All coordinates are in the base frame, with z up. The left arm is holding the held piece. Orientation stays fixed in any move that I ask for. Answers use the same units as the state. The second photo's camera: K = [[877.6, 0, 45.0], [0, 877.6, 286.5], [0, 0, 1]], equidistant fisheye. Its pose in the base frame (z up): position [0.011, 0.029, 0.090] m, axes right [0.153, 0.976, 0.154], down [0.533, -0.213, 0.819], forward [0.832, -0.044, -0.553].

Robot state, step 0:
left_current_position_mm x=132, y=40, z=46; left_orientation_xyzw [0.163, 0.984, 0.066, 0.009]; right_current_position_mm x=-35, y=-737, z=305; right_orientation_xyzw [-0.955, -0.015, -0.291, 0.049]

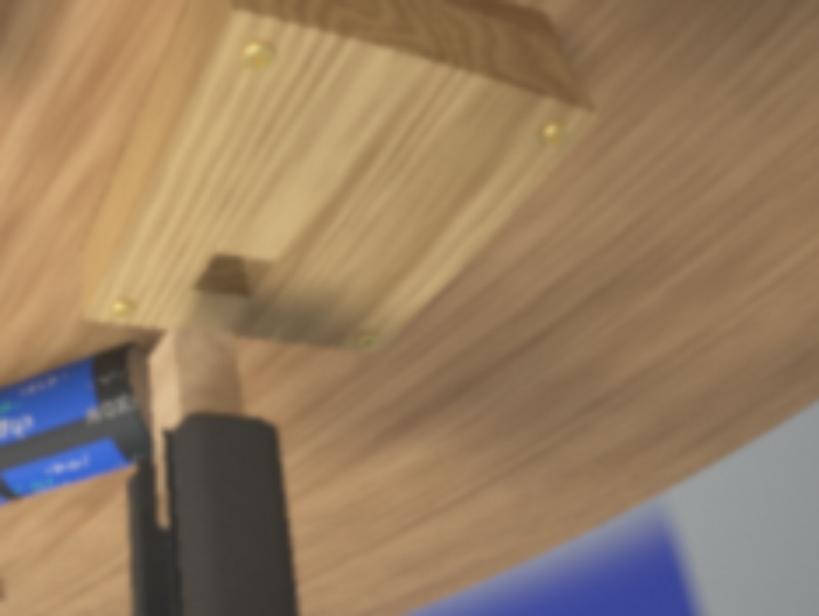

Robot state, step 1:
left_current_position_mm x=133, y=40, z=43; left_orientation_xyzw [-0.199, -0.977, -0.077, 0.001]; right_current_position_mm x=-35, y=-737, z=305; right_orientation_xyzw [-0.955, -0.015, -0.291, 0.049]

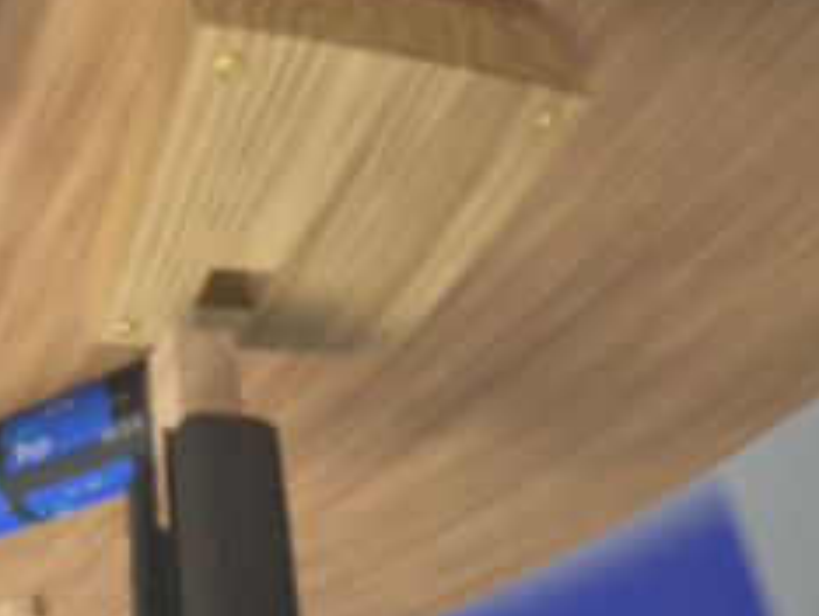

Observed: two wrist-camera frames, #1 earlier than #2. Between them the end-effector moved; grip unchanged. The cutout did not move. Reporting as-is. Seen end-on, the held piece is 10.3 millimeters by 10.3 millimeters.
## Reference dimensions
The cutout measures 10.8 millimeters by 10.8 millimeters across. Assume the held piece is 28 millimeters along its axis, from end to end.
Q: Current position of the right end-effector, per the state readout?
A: x=-35, y=-737, z=305

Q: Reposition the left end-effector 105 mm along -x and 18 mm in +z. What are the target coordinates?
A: x=28, y=40, z=61

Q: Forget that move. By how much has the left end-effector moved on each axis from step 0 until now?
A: x=1, y=0, z=-3
